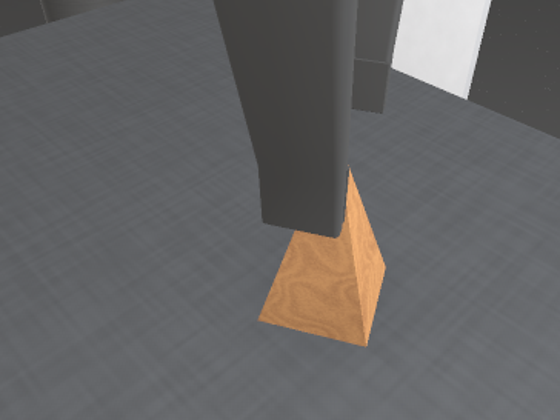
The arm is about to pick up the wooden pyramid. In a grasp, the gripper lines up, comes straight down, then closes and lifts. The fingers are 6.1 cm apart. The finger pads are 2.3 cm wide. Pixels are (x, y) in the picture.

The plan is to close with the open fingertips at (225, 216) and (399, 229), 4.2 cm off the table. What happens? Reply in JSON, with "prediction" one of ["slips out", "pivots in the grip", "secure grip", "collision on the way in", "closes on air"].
{"prediction": "secure grip"}
